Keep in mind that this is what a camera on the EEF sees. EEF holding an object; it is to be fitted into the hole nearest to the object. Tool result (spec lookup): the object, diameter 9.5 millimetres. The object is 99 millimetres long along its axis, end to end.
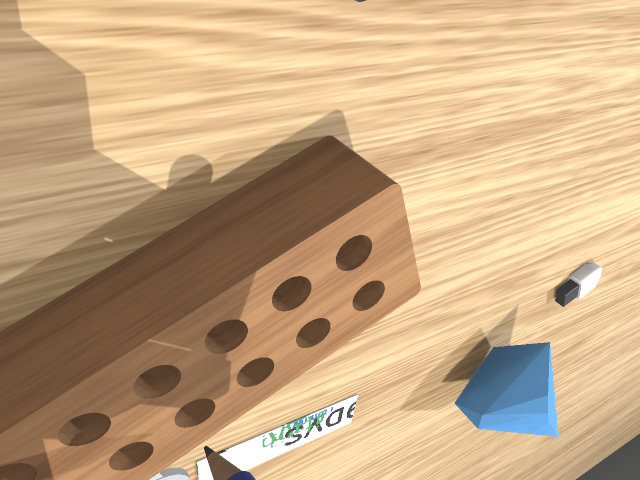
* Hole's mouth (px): (195, 413)
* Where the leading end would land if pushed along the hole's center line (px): (193, 414)
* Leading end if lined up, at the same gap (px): (207, 445)
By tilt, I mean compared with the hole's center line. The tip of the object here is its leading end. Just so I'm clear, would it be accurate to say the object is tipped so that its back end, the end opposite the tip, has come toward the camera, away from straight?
Yes
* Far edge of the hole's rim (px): (199, 424)
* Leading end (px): (205, 447)
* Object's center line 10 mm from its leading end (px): (223, 471)
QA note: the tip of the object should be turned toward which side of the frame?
Right
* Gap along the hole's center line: 11 mm
